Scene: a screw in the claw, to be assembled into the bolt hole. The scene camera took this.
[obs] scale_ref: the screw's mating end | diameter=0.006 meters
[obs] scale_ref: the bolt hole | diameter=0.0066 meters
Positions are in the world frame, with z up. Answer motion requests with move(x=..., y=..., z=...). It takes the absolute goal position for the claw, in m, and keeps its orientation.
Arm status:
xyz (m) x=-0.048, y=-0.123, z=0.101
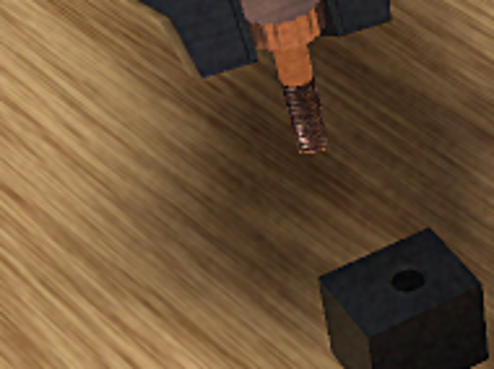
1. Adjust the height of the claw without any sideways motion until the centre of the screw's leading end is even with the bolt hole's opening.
move(x=-0.048, y=-0.123, z=0.061)
